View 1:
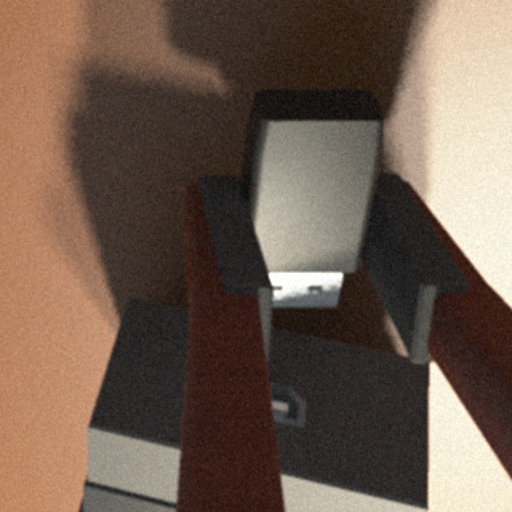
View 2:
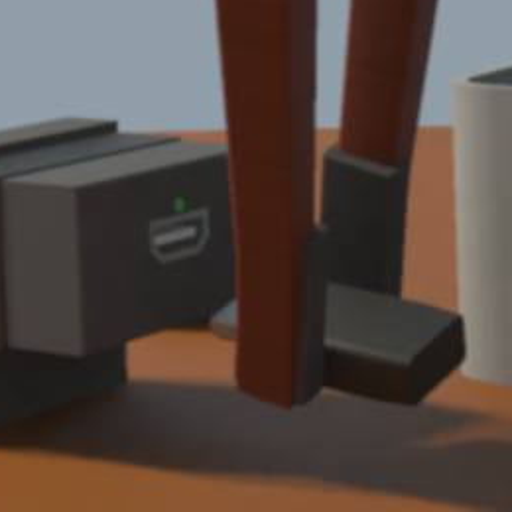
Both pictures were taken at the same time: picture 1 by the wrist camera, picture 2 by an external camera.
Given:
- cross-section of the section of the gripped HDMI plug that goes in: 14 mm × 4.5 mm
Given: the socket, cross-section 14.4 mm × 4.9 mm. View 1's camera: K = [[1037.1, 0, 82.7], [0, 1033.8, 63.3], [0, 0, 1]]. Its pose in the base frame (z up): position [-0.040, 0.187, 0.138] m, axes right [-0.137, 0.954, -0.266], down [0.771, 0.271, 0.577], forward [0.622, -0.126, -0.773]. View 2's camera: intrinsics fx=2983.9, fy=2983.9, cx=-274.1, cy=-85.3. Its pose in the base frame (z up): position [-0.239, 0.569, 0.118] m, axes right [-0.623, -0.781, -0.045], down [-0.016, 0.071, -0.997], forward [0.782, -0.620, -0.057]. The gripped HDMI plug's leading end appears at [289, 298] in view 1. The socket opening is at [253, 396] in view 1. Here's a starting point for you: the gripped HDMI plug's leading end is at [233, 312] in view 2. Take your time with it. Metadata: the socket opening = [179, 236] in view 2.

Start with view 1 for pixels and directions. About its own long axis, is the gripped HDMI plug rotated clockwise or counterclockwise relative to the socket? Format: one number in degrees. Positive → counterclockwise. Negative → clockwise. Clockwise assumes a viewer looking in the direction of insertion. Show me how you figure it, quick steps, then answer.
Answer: Across its tip, its midline runs from [246, 298] to [333, 298]
Matched to the socket, that would run from [246, 289] to [334, 306]
So it's rolled about 16° counterclockwise
Final answer: 16
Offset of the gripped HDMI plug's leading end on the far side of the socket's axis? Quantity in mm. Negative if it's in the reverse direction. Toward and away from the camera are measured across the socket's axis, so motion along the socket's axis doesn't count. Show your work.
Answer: View 1: tip at [289, 298], socket at [253, 396]
View 2: tip at [233, 312], socket at [179, 236]
Let g be the gap along the axis, d the offset away from view 1's camera, and s the offset to the right in view 1
s ≈ 3.0 mm
In view 1 it looks 16.2 mm out along the axis: 0.59 g + 0.81 d - 0.01 s = 16.2
In view 2 it looks 9.7 mm out along the axis: 0.82 g + 0.11 d - 0.56 s = 9.7
Solving: g = 12.4 mm, d = 11.0 mm
Final answer: 11.0
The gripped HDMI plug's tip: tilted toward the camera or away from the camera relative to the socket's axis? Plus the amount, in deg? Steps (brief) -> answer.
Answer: If it were straight, the gripped HDMI plug would be seen about 42° from end-on
It's seen about 48° from end-on
Its rear end leans 48 - 42 = 6° away from the camera, so its tip points toward the camera
Final answer: toward, 6°
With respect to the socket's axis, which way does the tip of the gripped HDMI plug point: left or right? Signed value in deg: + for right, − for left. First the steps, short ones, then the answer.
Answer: Tip at [289, 298]
30 mm back along its center line: [312, 145]
If it were straight, that would be at [315, 159]
The difference has a component of 4.8 px left
At about 7.11 px/mm, that's 4.8 / 7.11 = 0.7 mm
Its rear end leans asin(0.7 / 30) = 1° that way, so its tip points right
Final answer: 1
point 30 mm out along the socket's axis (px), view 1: [274, 269]
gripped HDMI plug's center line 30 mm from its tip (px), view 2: [398, 350]
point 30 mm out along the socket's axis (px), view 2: [336, 251]
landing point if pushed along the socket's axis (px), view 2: [170, 305]
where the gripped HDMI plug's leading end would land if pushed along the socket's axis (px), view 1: [280, 346]
